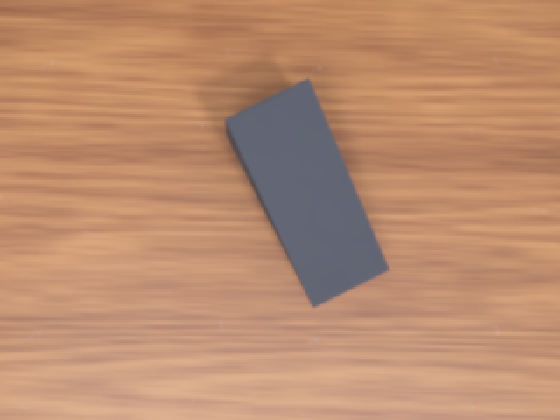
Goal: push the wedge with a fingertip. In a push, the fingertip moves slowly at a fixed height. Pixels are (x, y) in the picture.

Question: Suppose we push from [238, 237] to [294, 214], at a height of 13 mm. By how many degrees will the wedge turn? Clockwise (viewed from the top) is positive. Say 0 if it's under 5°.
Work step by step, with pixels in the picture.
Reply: In the picture, it goes mostly right.
The center of mass is at [296, 173].
The push's line passes below the center of mass.
Pushing right, below the center of mass, turns it counterclockwise.
Answer: -21
